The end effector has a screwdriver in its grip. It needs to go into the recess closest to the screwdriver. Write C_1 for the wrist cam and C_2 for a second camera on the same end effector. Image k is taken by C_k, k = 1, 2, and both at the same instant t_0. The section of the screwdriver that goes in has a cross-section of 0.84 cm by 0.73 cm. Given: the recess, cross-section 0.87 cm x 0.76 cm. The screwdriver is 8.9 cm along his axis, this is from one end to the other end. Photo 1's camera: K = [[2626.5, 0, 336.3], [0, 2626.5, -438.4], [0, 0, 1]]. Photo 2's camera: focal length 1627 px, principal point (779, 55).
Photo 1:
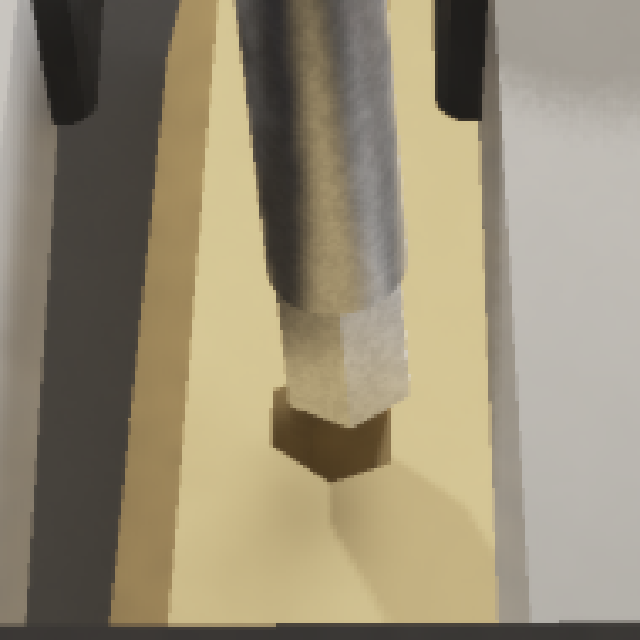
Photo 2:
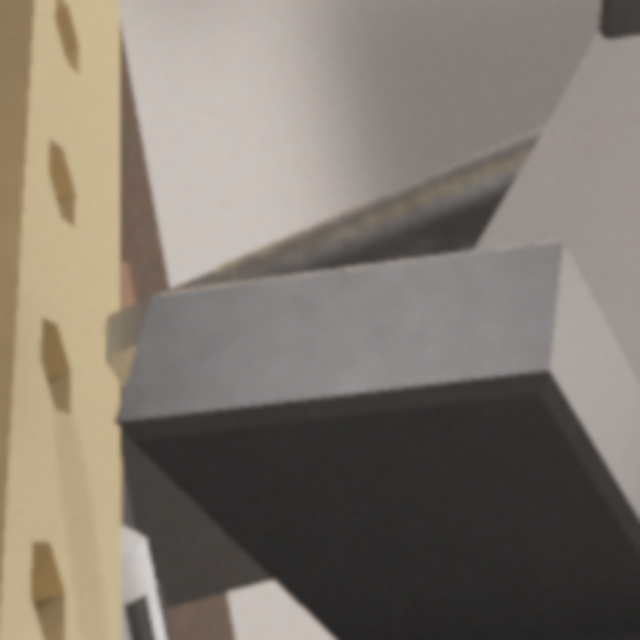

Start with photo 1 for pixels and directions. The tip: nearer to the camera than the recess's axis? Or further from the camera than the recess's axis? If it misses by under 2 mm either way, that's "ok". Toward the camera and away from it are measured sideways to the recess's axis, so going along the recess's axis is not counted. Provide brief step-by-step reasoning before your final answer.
Photo 1: tip at (348, 379), recess at (331, 426)
Photo 2: tip at (127, 360), recess at (56, 365)
Let g be the gap along the axis, d the offset away from photo 1's camera, and s the offset to the right in photo 1
s ≈ 0.2 mm
In photo 1 it looks 2.9 mm out along the axis: 0.67 g + 0.74 d = 2.9
In photo 2 it looks 5.2 mm out along the axis: 0.97 g + 0.19 d + 0.15 s = 5.2
Solving: g = 5.5 mm, d = -1.1 mm
Answer: ok

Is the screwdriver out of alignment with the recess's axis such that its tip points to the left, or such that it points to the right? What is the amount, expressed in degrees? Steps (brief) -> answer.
Tip at (348, 379)
20 mm back along its center line: (324, 134)
If it were straight, that would be at (420, 139)
The difference has a component of 93.0 px to the left
At about 17.6 px/mm, that's 93.0 / 17.6 = 5.3 mm
Its rear end leans asin(5.3 / 20) = 15° that way, so its tip points to the right
Answer: right, 15°

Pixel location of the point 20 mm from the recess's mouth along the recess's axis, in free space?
(399, 195)

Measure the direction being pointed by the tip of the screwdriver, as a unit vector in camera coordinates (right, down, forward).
[0.07, 0.86, 0.51]

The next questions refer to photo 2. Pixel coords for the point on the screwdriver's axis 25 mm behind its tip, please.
(410, 239)

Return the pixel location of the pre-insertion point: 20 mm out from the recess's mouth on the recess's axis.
(306, 307)

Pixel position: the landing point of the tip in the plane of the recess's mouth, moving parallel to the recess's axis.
(55, 377)

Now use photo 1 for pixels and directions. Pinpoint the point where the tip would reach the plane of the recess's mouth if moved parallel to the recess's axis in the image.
(330, 440)

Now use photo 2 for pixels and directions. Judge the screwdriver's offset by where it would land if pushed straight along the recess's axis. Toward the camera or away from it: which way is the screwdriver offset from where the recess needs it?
Toward
